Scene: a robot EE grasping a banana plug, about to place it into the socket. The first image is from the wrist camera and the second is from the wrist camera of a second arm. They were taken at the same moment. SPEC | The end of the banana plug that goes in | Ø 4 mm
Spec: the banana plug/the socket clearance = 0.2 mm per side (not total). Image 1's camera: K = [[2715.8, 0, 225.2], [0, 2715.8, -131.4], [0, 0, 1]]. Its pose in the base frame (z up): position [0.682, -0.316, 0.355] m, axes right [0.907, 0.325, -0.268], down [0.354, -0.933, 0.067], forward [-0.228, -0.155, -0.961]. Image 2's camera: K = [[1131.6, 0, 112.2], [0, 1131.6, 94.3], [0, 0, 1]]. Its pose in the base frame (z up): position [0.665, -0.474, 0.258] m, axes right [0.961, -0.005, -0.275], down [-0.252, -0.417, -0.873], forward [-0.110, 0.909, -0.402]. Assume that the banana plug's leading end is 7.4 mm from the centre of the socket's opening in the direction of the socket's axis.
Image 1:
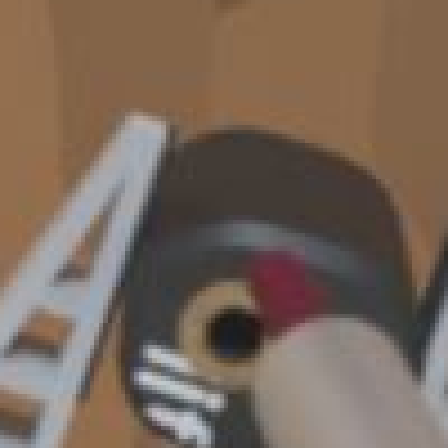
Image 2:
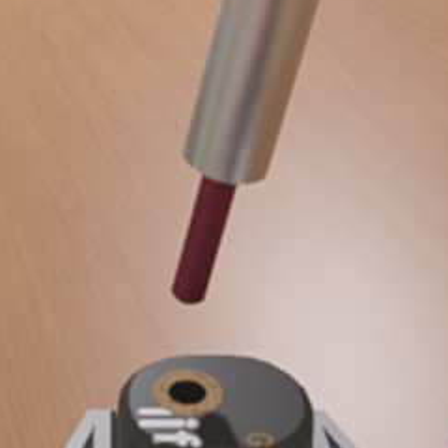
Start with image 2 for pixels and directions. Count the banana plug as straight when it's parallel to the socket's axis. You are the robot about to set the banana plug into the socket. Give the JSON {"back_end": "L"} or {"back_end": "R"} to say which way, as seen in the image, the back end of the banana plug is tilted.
{"back_end": "R"}
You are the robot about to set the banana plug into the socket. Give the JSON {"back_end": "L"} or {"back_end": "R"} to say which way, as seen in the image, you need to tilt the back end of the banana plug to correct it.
{"back_end": "L"}
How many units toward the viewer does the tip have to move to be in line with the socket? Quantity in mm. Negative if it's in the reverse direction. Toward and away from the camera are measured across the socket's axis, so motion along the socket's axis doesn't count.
7.3
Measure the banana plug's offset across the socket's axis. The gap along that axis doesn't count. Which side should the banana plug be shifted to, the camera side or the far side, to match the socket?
The camera side, 7.3 mm.
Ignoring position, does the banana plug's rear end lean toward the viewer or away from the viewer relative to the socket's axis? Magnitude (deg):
Toward, 0.3 deg
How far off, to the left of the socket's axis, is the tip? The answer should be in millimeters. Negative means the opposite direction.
0.4
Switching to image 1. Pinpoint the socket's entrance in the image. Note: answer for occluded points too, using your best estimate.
x=234, y=335
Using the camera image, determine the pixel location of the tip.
x=273, y=274
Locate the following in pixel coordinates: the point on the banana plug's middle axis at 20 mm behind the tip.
x=337, y=404
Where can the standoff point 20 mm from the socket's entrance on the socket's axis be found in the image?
x=233, y=443
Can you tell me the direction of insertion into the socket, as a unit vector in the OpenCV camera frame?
[0.01, -0.16, 0.99]
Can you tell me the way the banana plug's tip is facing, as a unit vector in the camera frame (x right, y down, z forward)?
[-0.17, -0.24, 0.96]
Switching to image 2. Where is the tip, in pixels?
x=186, y=297
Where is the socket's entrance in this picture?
x=187, y=392
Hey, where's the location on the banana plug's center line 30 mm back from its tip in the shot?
x=253, y=59
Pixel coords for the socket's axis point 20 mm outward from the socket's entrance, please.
x=192, y=236
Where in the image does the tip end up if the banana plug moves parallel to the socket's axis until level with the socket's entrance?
x=185, y=351
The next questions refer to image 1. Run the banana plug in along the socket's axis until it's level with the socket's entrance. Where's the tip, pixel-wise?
x=272, y=240
